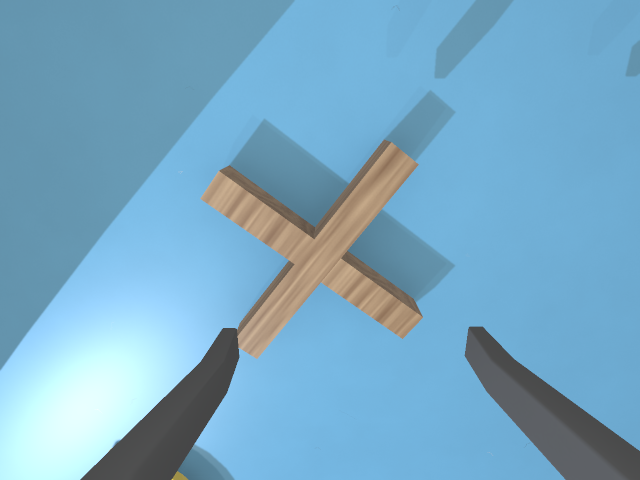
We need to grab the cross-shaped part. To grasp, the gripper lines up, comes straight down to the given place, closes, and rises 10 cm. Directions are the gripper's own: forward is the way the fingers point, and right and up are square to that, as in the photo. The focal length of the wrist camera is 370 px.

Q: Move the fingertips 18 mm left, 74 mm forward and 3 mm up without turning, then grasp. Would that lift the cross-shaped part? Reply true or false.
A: true

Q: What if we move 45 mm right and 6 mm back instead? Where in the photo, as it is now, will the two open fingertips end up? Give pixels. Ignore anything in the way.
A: (375, 353) and (614, 351)

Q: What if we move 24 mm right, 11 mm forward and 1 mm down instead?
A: (310, 326) and (520, 325)

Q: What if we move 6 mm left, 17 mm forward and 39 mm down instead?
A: (240, 400) and (425, 399)

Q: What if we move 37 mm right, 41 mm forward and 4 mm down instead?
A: (340, 296) and (513, 295)
